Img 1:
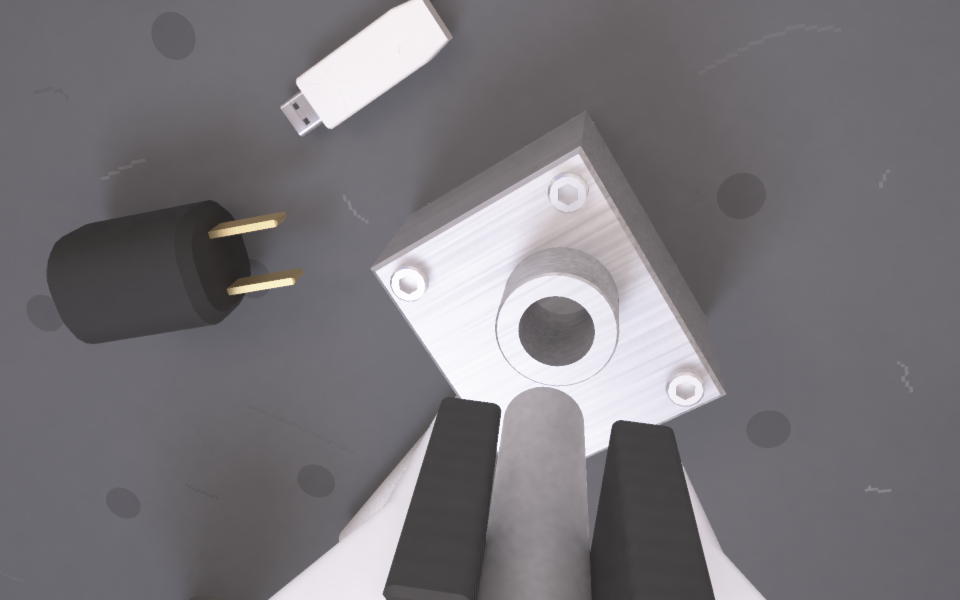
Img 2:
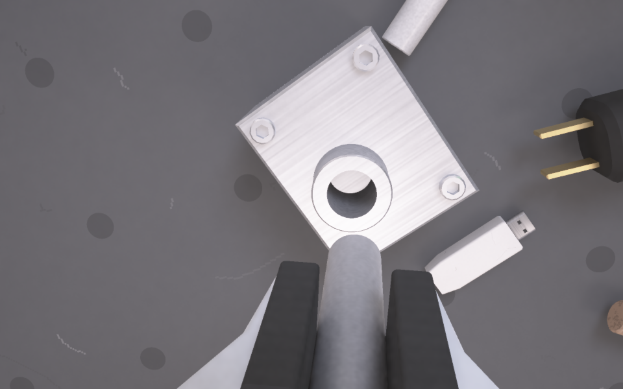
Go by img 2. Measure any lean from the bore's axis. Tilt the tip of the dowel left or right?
Left

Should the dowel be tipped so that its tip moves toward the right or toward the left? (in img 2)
Its tip should move toward the left.

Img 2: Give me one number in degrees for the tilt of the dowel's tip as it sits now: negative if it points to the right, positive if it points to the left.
-3°

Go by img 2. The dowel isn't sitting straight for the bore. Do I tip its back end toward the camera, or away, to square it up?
Toward

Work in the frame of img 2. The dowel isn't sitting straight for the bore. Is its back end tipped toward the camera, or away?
Away

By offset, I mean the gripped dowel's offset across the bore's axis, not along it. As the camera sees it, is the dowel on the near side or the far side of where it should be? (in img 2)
the far side

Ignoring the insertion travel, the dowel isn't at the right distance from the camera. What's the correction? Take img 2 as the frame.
Bring it closer to the camera.
